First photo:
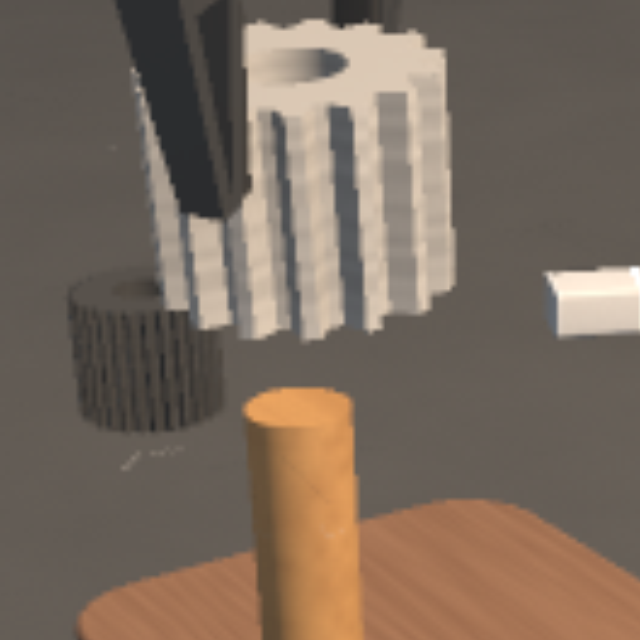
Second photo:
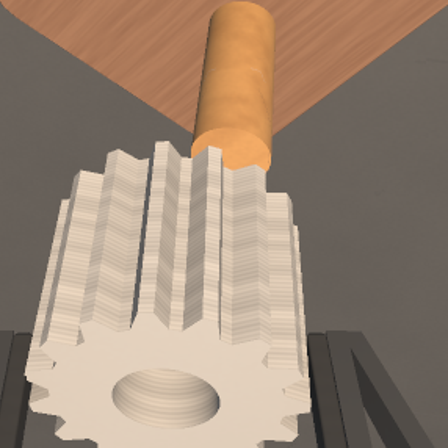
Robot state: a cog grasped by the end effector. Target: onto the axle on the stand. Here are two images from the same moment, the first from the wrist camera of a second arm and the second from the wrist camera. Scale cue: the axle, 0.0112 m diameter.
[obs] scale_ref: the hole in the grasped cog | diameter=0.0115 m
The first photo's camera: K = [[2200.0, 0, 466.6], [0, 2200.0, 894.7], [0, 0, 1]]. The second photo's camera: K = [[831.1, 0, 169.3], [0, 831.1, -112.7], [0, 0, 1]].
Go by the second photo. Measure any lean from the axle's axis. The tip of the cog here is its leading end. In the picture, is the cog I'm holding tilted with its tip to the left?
Yes
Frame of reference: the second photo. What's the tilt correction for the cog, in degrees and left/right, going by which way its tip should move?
4° right
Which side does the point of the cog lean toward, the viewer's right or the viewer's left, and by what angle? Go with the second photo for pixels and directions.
The viewer's left, 4°
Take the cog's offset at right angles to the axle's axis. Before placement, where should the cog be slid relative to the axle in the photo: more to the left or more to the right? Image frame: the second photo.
It should be slid more to the right.
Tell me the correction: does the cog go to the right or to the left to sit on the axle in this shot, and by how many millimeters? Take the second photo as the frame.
To the right, 5.9 millimeters
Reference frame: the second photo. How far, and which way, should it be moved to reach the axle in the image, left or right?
5.9 mm right
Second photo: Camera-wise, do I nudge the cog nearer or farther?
nearer
